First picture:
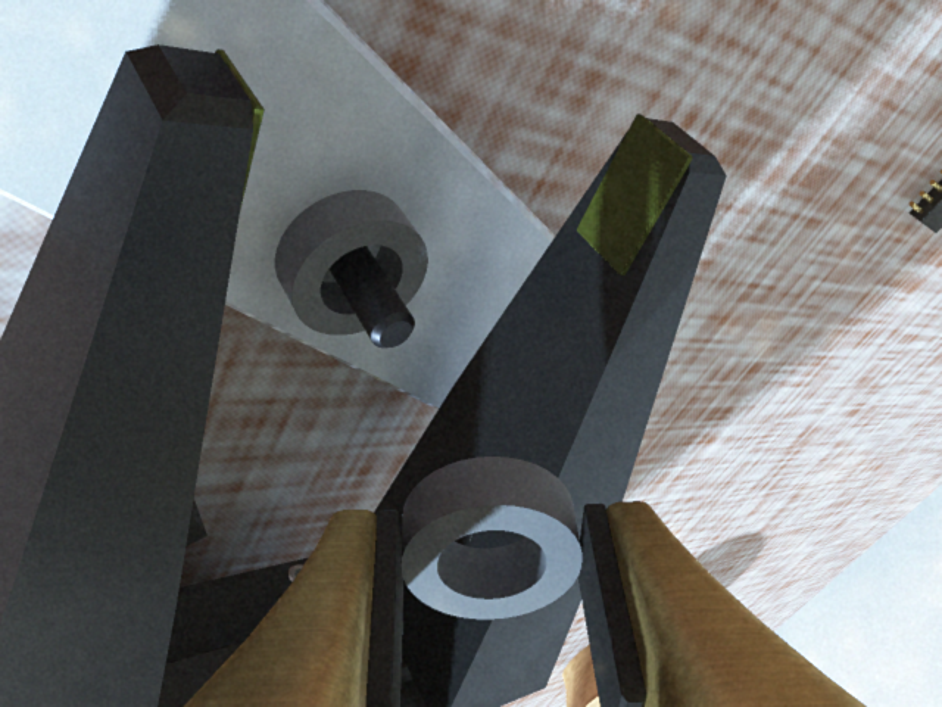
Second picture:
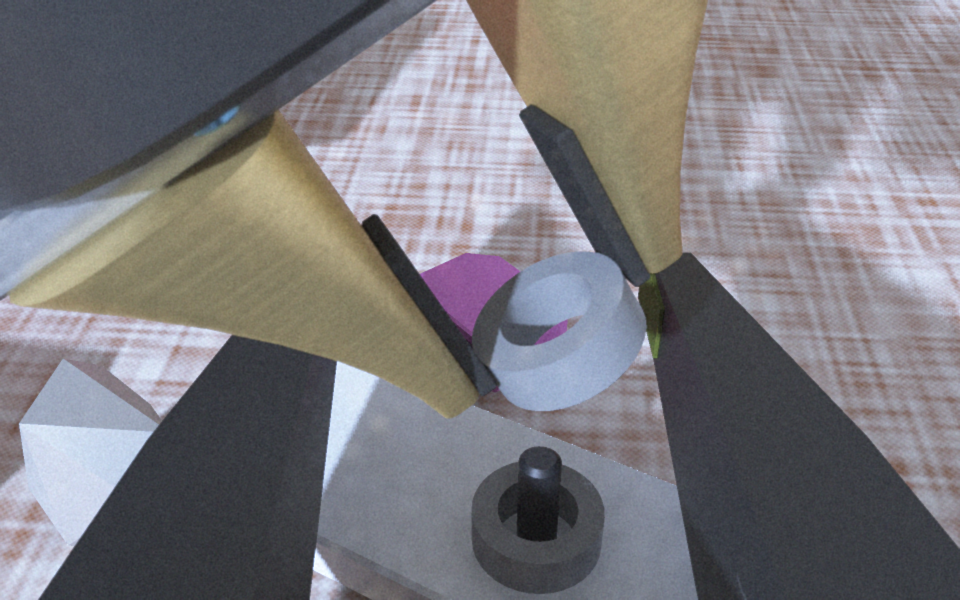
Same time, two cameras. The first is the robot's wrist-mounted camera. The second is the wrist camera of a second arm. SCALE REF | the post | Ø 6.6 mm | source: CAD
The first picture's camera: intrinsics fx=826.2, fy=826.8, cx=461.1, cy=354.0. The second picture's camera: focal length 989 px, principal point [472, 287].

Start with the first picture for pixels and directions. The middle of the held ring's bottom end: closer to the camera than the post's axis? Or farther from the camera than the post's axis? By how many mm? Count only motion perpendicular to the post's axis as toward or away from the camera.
farther, 6.4 mm
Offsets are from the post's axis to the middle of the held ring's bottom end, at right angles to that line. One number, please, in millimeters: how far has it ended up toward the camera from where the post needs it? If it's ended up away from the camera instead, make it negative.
-6.4 mm
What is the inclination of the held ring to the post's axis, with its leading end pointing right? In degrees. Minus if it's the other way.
20
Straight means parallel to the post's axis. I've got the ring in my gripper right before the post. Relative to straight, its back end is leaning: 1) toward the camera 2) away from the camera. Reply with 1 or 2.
1
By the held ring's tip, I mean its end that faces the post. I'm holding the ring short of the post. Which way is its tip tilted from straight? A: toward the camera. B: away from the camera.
B
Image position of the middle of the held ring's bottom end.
[488, 515]
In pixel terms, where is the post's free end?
[395, 334]
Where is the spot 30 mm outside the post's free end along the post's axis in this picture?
[503, 507]
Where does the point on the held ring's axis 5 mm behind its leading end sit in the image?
[490, 547]
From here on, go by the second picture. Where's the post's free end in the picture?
[540, 458]
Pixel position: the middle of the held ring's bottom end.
[571, 349]
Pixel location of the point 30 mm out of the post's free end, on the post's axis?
[548, 301]
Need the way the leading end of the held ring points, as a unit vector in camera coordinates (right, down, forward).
[0.47, 0.71, 0.52]
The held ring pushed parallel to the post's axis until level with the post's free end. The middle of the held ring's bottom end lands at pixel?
[561, 488]
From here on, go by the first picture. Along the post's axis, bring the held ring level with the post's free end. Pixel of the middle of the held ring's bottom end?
[397, 366]
